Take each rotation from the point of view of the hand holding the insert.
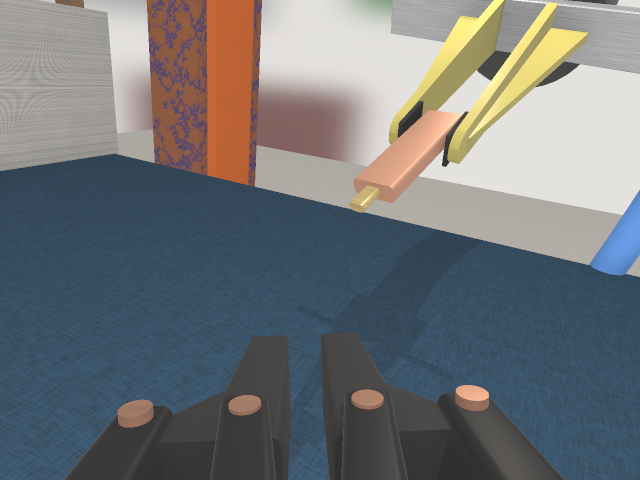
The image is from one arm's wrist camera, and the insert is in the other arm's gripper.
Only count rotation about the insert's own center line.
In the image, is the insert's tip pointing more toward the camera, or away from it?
Toward
